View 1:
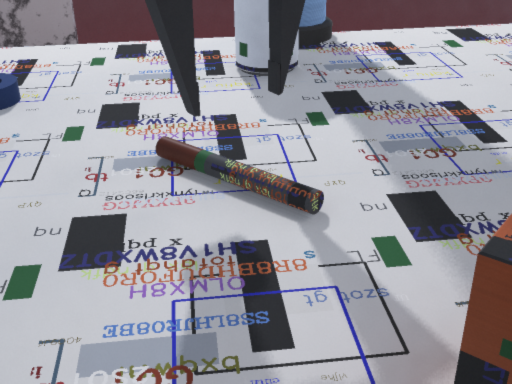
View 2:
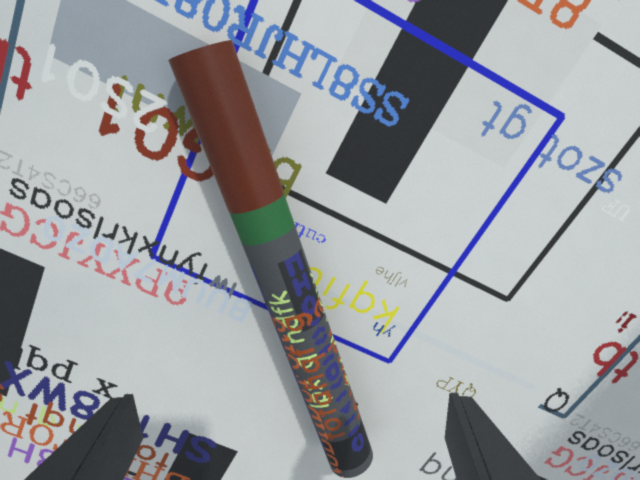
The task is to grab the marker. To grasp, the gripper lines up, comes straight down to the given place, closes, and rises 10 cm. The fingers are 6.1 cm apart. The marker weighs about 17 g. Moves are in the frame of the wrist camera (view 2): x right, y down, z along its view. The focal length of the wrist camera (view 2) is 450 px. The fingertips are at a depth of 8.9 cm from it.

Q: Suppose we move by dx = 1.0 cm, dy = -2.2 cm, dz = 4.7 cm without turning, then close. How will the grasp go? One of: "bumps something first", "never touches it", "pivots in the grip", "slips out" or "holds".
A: holds
